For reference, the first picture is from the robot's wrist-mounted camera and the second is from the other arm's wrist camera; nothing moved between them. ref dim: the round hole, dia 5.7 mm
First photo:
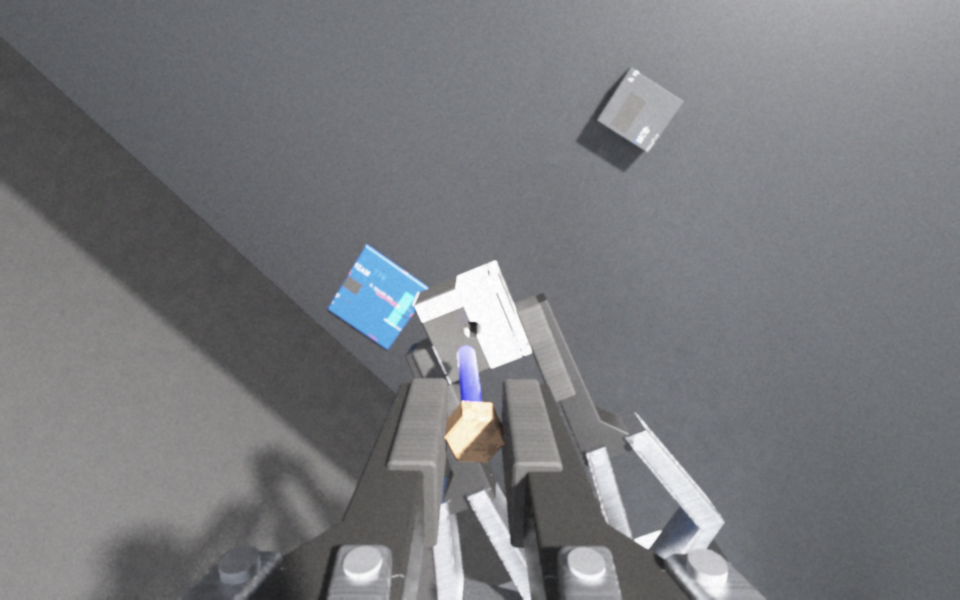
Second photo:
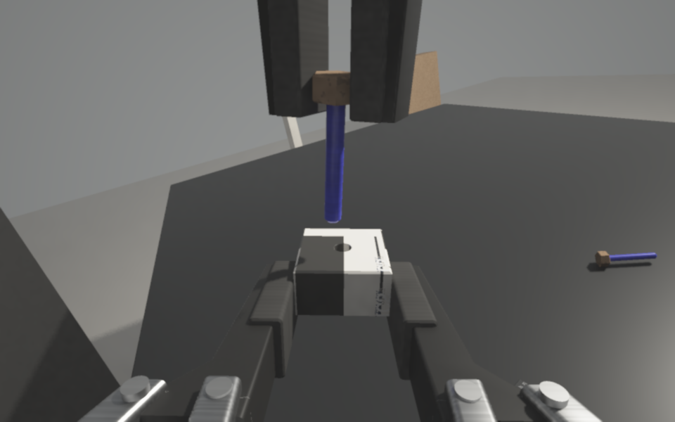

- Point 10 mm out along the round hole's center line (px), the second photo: (343, 220)
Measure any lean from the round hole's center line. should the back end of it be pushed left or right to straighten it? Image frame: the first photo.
left
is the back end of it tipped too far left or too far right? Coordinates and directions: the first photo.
right
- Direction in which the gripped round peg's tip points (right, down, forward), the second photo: [-0.03, 0.88, 0.48]
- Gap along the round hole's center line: 11 mm
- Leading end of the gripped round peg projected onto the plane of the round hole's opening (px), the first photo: (466, 339)
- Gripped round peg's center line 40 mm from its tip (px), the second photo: (336, 87)
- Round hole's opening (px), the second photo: (342, 247)
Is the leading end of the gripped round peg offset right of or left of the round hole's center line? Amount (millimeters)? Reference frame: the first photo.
Left, 2 mm
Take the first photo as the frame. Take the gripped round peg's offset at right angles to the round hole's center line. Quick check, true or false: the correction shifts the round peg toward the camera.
True
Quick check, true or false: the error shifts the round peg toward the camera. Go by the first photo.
False
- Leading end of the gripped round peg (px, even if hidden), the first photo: (465, 352)
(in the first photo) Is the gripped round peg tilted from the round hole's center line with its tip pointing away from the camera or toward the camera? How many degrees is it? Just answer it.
Toward, 5°
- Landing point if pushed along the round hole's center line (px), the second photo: (332, 251)
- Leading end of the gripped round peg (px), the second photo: (332, 220)
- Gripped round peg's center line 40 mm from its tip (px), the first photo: (474, 431)
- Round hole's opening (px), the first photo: (473, 329)
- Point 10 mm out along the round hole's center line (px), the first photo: (472, 340)
